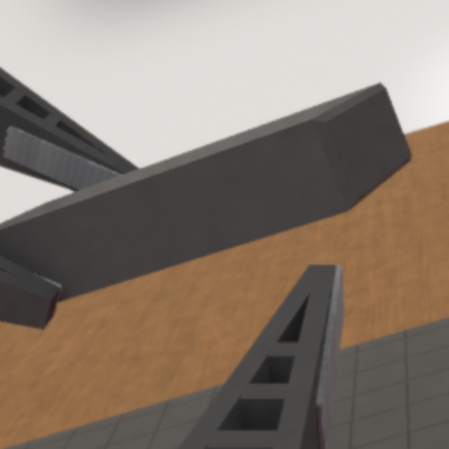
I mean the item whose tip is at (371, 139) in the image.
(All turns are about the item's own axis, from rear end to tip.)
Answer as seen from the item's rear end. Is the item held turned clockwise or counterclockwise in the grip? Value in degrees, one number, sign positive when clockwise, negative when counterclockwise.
-16
